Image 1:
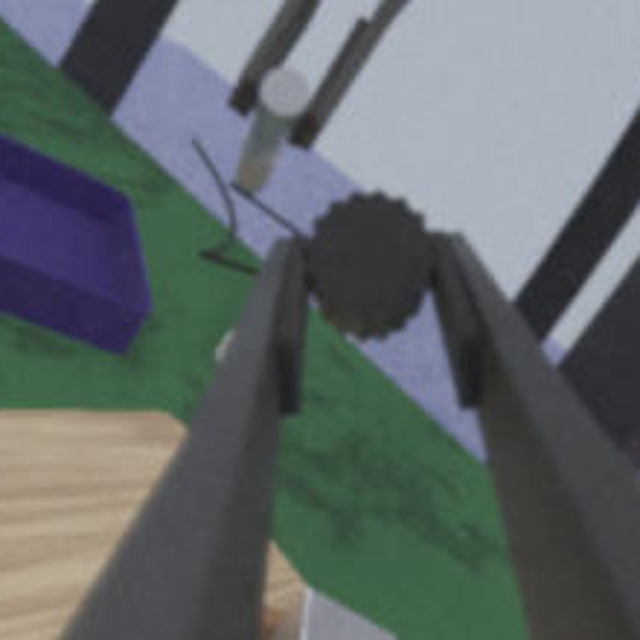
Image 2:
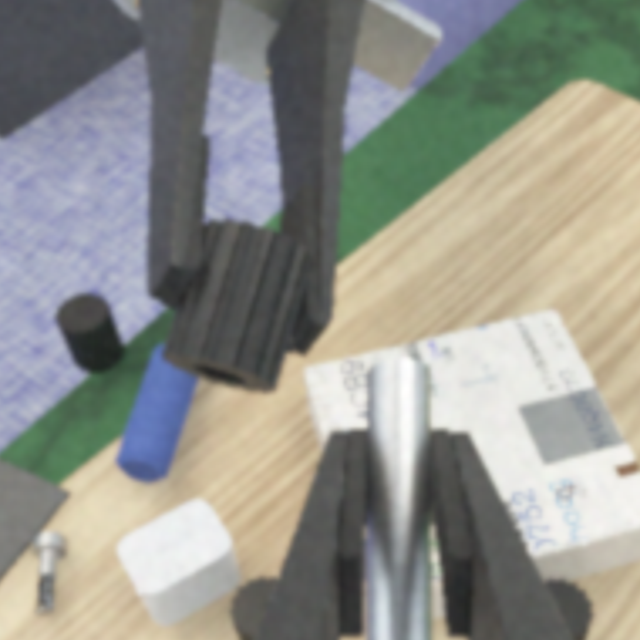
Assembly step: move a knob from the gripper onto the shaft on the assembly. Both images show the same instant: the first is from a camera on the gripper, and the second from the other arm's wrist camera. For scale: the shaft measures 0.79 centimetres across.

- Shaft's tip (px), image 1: (285, 91)
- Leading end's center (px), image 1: (368, 286)
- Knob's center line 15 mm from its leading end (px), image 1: (370, 263)
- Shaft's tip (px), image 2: (399, 369)
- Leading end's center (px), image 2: (219, 374)
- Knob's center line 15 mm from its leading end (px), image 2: (247, 281)
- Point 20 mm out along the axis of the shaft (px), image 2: (399, 226)
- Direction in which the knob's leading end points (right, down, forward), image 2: [-0.25, 0.95, -0.20]
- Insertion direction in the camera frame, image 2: [0.00, 0.96, -0.30]
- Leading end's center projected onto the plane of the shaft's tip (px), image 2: (216, 416)
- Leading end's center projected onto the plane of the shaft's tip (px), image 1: (361, 286)
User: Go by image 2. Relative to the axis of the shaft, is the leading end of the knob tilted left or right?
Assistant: Left
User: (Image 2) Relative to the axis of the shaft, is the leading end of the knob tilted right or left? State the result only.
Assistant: Left
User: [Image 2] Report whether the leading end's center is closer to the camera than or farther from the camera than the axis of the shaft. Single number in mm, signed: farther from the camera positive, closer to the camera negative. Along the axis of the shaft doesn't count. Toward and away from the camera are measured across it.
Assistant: 23.5
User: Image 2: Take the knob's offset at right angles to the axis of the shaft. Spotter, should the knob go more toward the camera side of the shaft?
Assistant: Yes
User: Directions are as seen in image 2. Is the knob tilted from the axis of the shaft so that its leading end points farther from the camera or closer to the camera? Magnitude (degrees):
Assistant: 7 degrees farther
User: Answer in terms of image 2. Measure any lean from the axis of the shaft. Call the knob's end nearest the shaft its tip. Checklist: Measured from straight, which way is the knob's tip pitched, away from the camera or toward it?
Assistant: The tip is pitched 7° away from the camera.
